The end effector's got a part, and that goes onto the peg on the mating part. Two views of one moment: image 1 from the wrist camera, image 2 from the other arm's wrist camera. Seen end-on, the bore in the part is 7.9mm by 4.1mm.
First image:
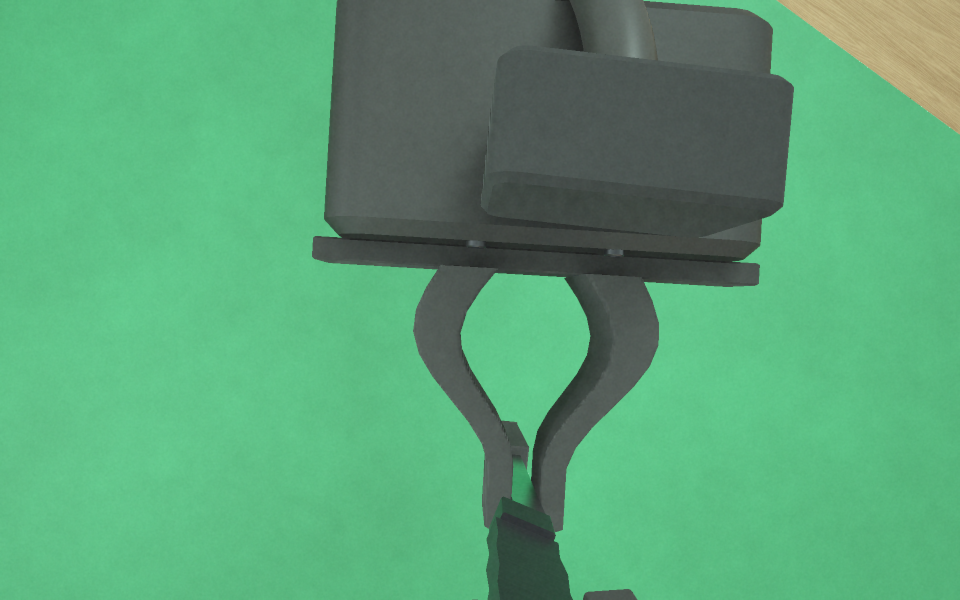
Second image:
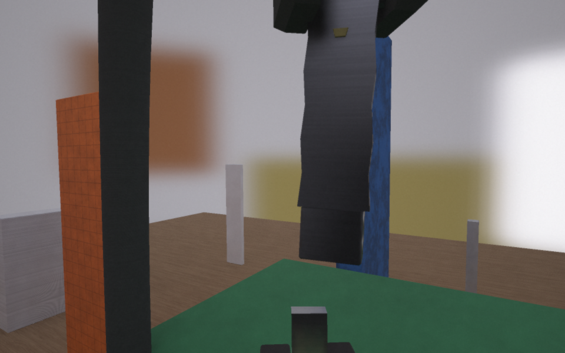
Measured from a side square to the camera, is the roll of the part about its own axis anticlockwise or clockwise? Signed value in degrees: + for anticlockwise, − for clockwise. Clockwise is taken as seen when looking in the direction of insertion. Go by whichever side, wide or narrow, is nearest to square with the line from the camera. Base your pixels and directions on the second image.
-7
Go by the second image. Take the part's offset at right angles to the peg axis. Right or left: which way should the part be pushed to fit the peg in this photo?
It should be pushed to the left.
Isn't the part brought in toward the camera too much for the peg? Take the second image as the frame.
Yes
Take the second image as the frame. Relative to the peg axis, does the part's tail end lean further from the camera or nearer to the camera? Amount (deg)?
Further, 1 deg
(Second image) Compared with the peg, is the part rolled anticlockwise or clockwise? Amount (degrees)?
Clockwise, 16 deg
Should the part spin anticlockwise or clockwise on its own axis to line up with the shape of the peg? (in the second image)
Anticlockwise
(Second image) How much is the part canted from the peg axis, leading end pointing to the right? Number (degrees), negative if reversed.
-3
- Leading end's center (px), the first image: (519, 522)
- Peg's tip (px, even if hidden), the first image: (530, 521)
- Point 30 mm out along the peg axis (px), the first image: (551, 582)
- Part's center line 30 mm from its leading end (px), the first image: (529, 591)
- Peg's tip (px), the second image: (308, 309)
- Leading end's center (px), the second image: (331, 257)
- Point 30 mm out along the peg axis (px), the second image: (307, 167)
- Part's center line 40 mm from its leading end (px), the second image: (340, 56)
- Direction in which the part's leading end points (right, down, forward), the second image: [-0.05, 1.00, 0.00]
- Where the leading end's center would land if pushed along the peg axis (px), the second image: (332, 317)
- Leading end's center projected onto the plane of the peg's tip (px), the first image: (514, 503)
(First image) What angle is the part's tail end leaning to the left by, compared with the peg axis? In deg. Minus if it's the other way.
3
